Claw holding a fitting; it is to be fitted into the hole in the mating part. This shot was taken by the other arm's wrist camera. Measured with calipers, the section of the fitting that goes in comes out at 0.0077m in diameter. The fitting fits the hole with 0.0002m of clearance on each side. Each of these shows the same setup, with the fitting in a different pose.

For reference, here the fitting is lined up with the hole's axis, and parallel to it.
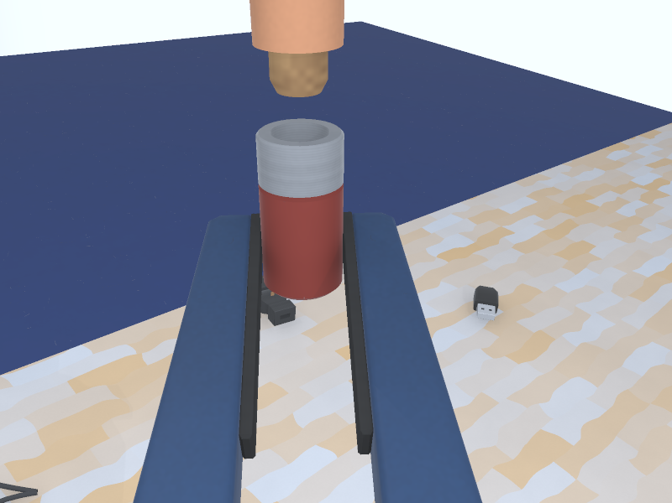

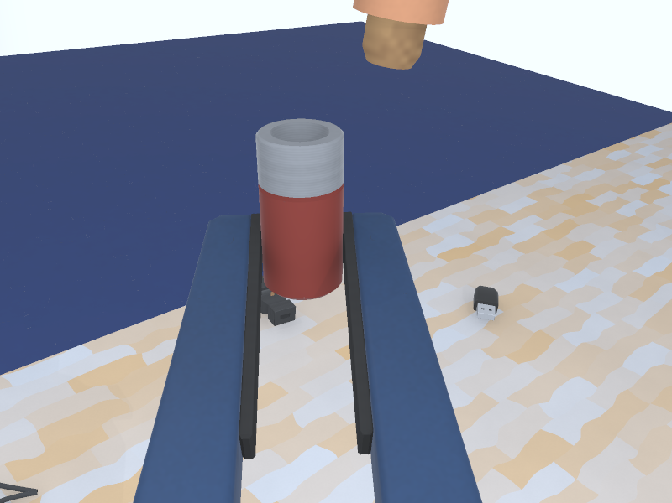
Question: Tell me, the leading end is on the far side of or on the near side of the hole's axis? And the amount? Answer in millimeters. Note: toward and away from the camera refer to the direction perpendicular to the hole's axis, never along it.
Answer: 0.8 mm to the far side

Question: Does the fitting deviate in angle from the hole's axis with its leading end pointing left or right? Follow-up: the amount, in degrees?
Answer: 9° left

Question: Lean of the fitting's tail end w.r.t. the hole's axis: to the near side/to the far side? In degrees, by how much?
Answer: 2° to the far side
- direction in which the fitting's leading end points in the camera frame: [-0.15, 0.87, 0.46]
